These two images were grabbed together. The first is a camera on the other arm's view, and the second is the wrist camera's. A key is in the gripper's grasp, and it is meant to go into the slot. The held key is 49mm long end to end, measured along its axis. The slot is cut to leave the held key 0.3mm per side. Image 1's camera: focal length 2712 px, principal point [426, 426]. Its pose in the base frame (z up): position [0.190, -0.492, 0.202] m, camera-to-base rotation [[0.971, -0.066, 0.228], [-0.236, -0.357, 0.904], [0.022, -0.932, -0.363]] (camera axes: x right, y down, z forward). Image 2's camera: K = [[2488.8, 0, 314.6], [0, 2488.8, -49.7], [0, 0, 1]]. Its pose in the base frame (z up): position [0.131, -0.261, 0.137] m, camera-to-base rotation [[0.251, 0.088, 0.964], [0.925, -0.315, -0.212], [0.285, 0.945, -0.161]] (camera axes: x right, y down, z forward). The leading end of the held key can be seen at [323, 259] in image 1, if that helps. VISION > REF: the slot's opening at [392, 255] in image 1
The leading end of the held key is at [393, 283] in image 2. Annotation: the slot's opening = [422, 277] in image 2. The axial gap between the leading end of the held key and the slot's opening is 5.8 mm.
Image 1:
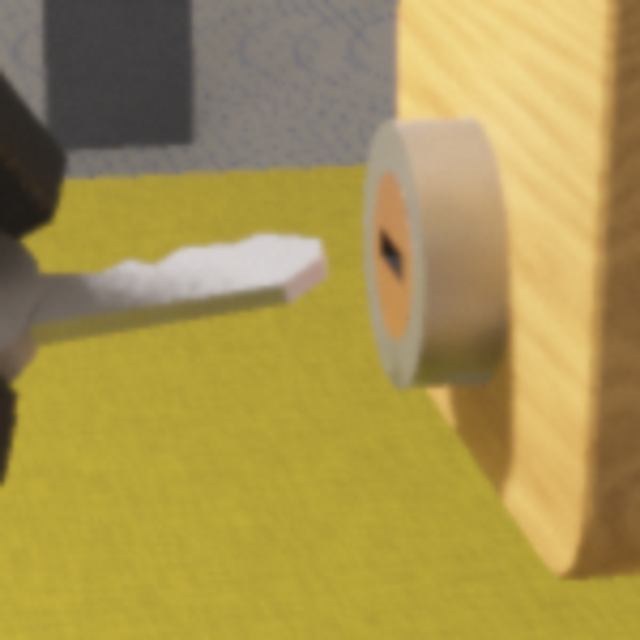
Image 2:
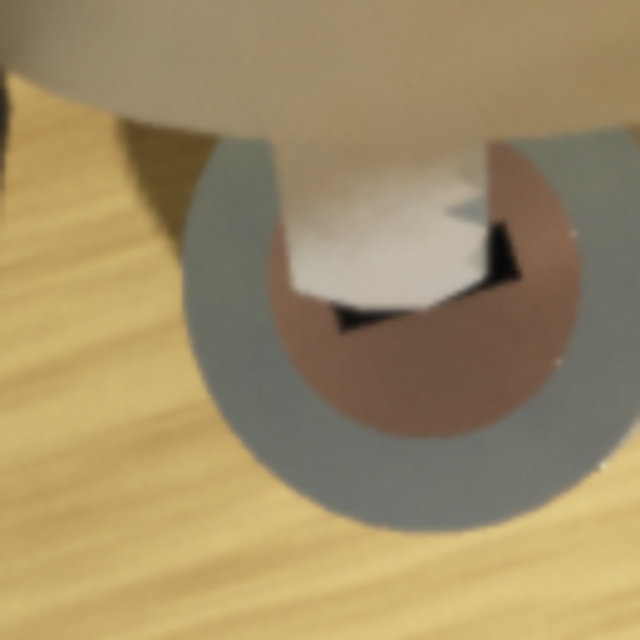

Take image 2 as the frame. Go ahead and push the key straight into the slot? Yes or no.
No. Tilt the key's tail end 12° to the left and 17° toward the bottom of the picture, pivoting on its tip. Roll it 15° anticlockwise, as seen from its tail end. Then push it straight in.
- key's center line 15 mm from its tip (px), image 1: [146, 289]
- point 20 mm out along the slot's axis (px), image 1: [151, 268]
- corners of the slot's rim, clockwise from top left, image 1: [381, 225], [404, 256], [404, 287], [380, 255]
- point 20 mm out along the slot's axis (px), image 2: [305, 298]
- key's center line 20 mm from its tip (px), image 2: [393, 134]
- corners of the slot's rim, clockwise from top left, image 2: [323, 275], [504, 219], [523, 278], [340, 334]
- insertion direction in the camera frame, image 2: [0.25, 0.09, 0.96]
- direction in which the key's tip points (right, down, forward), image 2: [0.03, 0.38, 0.93]
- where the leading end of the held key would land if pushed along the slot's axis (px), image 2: [423, 277]
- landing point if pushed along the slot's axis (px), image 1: [392, 255]
